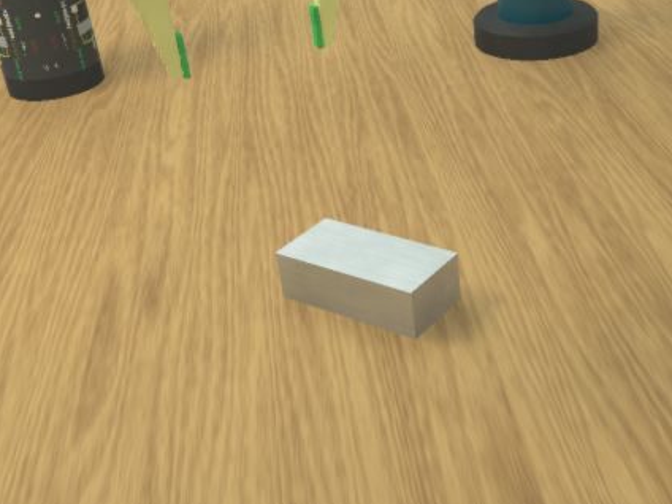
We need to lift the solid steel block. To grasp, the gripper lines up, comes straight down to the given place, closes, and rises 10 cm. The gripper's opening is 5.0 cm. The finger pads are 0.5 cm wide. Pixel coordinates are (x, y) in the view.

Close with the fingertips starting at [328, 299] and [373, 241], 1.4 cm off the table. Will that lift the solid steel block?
Yes.
